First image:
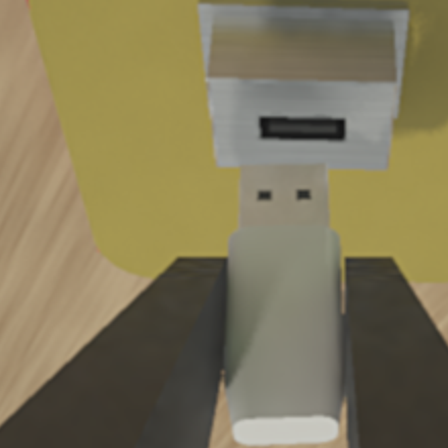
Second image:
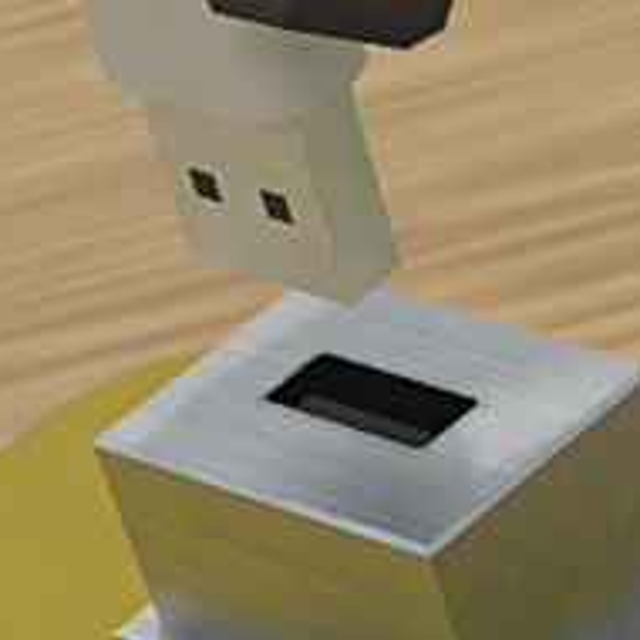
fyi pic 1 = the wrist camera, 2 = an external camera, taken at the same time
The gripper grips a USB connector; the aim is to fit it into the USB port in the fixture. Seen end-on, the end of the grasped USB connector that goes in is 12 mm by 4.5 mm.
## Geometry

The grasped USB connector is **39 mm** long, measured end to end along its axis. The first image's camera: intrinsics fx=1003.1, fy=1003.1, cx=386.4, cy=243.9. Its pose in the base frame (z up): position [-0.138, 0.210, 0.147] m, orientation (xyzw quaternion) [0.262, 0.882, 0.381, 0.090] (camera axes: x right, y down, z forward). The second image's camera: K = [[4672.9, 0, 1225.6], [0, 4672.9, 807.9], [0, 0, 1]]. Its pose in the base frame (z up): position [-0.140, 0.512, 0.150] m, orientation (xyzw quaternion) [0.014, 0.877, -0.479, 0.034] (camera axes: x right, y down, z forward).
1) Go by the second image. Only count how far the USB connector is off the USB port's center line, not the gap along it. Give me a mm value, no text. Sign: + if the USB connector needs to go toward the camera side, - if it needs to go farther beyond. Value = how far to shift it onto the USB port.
1.9

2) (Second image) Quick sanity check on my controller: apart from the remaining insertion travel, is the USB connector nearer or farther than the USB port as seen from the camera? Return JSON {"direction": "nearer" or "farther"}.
{"direction": "farther"}
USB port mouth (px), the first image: (302, 128)
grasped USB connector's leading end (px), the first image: (284, 173)
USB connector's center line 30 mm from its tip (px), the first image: (285, 362)
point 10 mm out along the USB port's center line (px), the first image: (301, 182)
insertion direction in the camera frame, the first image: [-0.03, -0.81, 0.58]
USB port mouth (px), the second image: (371, 400)
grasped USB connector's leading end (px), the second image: (297, 263)
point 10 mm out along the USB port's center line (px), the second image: (320, 247)
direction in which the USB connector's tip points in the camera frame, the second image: [0.13, 0.76, 0.64]
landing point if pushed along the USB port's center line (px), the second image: (340, 391)
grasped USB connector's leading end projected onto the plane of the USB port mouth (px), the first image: (286, 128)
